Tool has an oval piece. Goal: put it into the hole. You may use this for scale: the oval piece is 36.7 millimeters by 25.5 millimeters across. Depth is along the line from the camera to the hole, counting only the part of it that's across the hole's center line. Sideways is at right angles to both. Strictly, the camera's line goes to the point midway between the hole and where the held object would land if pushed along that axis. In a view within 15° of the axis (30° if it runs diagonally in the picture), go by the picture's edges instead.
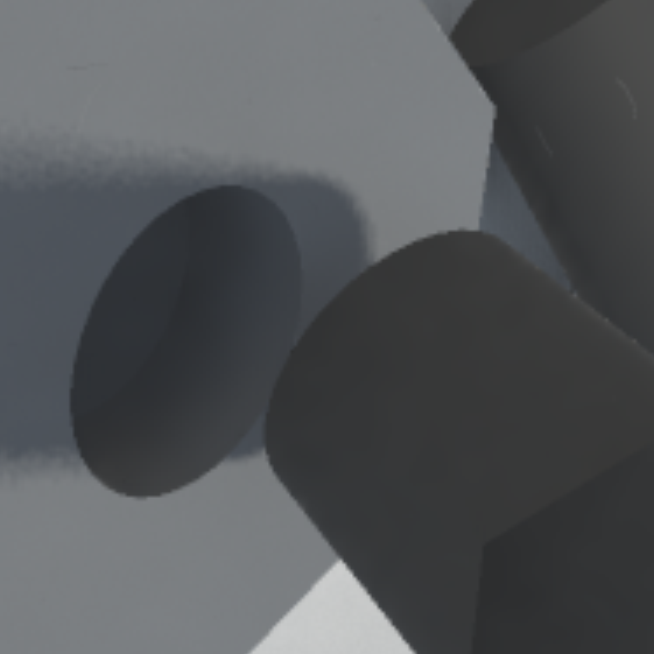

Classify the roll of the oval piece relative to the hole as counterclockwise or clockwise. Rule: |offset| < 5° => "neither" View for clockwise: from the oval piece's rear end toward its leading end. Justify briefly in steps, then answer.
Across its leading end, its midline runs from (287, 484) to (508, 246)
Matched to the hole, that would run from (314, 499) to (481, 228)
So it's rolled about 14° clockwise
So: clockwise

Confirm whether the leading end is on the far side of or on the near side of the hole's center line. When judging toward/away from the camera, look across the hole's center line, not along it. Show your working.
Leading end at (395, 368), hole at (187, 346)
Gap along the axis ≈ 13.1 mm
Pushed straight in, it lands at (337, 339)
Its miss has a component of 127.4 px to the far side
Scale that way ≈ 7.1 px/mm
Offset = 127.4 / 7.1 = 17.9 mm
So: far side

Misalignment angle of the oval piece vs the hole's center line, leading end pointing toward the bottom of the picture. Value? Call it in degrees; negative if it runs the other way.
-10

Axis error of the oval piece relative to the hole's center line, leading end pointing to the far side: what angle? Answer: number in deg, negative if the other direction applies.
2
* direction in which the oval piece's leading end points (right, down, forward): [-0.24, -0.52, 0.82]
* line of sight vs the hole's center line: 31°
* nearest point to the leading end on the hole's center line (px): (239, 376)
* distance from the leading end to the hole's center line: 20.1 mm
